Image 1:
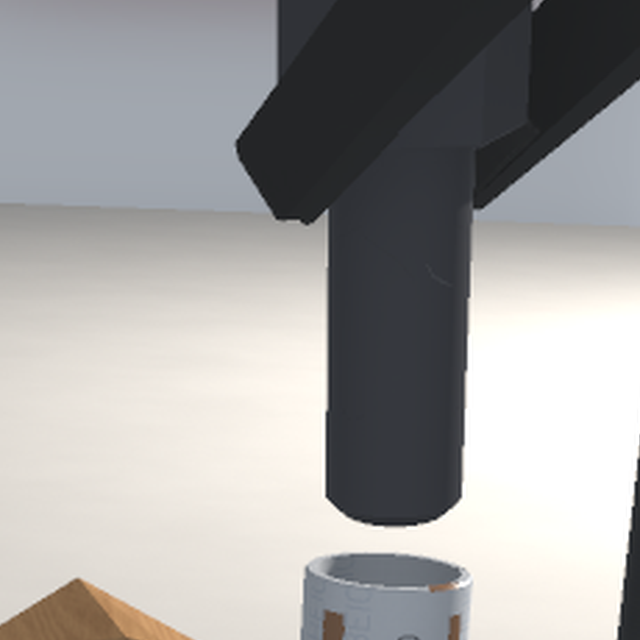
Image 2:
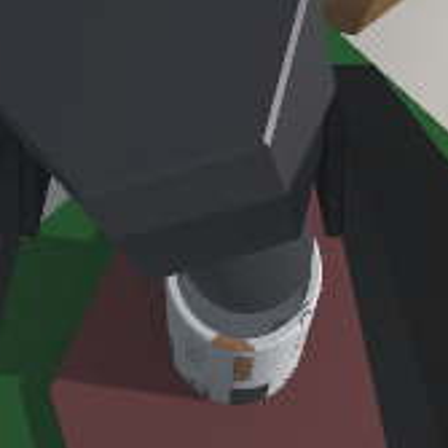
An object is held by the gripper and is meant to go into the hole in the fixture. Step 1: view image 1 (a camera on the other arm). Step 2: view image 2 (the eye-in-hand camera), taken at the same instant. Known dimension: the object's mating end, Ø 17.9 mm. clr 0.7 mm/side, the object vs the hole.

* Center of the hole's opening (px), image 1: (388, 569)
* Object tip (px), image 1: (393, 508)
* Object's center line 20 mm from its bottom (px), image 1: (396, 362)
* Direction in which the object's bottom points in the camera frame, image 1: [0.04, 0.91, 0.41]
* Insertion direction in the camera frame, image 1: [-0.03, 0.96, 0.27]
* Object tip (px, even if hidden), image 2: (249, 246)
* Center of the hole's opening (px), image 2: (243, 266)
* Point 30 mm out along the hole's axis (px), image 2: (251, 195)
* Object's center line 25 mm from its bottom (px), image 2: (224, 197)
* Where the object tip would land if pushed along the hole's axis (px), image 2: (247, 264)
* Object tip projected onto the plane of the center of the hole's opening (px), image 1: (389, 568)

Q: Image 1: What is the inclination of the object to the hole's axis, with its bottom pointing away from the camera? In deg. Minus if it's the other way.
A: 9

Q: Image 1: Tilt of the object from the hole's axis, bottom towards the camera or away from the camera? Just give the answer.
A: Away

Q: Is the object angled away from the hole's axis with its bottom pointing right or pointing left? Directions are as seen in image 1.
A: Right

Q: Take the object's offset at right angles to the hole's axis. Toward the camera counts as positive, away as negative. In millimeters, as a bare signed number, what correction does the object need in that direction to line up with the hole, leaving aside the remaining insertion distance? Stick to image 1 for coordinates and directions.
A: 0.6

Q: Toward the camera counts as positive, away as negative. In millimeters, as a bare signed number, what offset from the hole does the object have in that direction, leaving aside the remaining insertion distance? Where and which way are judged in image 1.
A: -0.6

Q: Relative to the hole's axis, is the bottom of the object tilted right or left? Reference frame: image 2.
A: Right
